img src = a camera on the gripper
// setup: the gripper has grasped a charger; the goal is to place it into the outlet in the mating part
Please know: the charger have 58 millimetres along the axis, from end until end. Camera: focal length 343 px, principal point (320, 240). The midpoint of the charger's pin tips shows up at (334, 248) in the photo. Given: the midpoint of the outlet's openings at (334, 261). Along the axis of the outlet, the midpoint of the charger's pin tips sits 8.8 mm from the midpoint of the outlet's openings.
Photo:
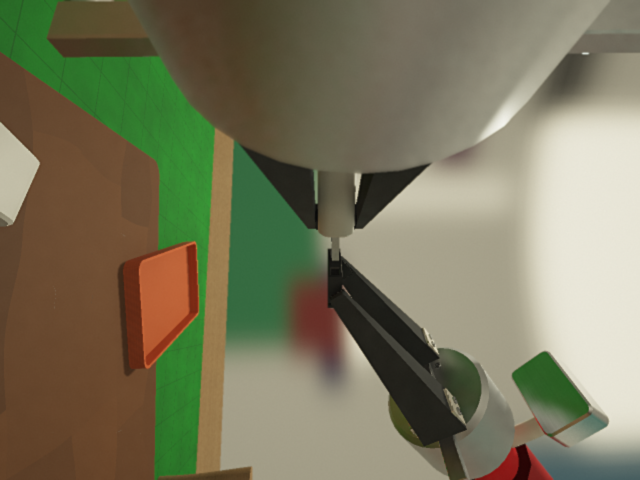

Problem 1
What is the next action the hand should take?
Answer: It's lined up and straight, so guide it straight in.
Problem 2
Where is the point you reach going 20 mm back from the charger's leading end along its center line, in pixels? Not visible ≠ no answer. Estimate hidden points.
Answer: (335, 217)
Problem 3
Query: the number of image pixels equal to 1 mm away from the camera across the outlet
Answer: 0.9
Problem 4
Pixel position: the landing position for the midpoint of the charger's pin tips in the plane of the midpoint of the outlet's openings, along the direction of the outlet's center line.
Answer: (334, 261)
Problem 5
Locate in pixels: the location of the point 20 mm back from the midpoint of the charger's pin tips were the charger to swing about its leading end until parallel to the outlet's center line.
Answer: (335, 217)
